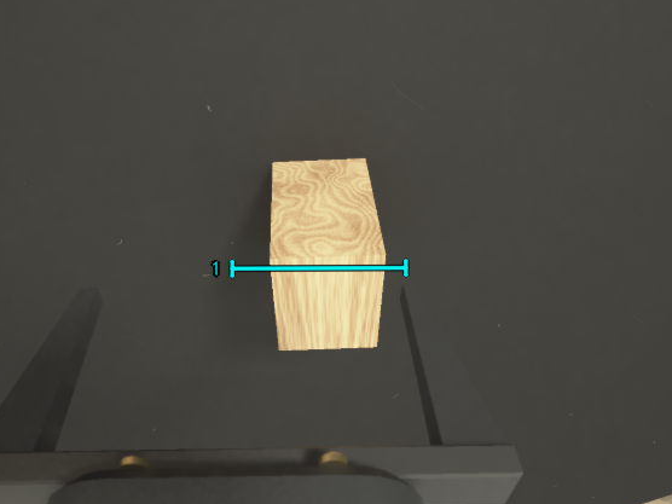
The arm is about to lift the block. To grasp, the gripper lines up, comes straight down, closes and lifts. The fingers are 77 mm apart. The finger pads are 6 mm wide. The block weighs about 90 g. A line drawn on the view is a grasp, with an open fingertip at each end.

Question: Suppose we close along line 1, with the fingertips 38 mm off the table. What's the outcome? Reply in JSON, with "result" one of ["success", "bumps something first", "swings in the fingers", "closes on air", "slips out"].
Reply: {"result": "success"}
